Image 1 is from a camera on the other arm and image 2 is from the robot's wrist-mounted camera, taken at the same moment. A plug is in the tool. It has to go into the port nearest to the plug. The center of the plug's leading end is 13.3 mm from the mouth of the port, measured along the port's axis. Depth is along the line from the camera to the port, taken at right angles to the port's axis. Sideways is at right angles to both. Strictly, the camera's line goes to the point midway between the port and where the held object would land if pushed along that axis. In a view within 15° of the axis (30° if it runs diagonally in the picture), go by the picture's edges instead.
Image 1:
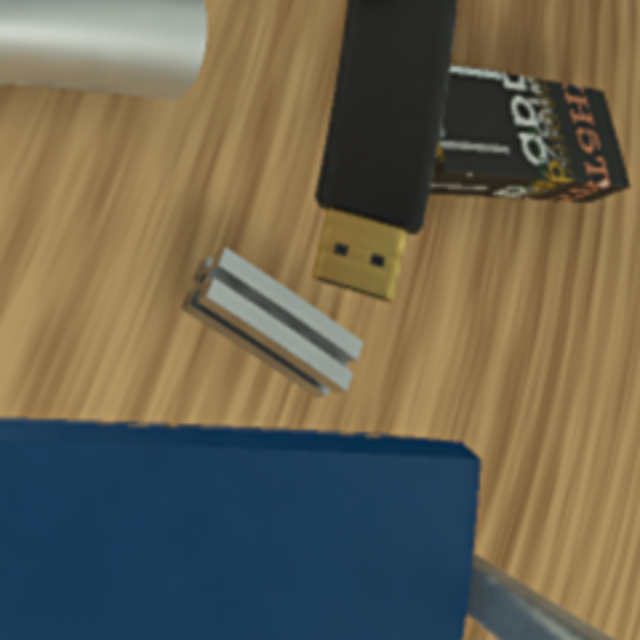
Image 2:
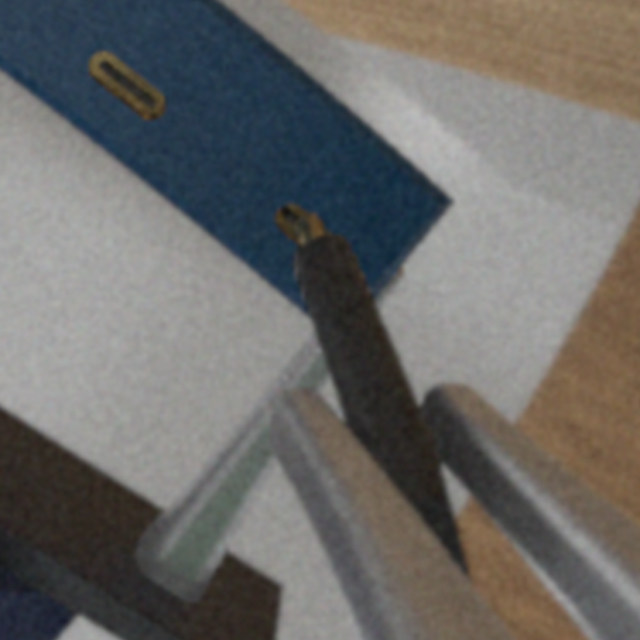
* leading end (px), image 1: [351, 290]
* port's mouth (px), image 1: [366, 434]
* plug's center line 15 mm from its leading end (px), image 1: [383, 137]
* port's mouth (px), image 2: [312, 237]
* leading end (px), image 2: [318, 252]
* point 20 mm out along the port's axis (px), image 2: [346, 283]
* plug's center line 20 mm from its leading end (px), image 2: [364, 372]
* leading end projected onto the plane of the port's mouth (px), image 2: [298, 225]
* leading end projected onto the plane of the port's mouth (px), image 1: [349, 434]
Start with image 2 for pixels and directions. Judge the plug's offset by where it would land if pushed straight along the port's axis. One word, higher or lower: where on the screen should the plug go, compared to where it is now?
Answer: lower
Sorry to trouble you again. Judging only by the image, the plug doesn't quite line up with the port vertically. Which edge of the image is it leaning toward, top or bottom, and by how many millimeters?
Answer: Top, 1 mm
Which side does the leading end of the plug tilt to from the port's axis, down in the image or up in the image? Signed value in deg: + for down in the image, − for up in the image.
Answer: -14.6
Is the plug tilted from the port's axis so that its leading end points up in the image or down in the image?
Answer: up
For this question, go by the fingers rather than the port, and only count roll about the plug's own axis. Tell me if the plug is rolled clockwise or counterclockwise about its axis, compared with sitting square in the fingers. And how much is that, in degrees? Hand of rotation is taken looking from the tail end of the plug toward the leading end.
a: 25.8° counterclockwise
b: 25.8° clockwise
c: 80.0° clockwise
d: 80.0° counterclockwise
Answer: a
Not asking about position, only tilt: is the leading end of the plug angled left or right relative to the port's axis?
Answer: left
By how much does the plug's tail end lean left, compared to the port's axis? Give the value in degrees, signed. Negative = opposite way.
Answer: -3.6
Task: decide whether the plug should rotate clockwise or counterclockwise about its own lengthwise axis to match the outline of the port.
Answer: counterclockwise
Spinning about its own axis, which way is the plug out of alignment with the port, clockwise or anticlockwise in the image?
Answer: It's out clockwise.
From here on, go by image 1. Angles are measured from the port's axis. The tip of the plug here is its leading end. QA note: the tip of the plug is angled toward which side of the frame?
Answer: Left
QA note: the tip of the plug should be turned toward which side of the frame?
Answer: Right
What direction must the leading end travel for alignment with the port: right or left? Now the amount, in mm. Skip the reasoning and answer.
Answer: 2 mm right
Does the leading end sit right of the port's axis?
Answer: no
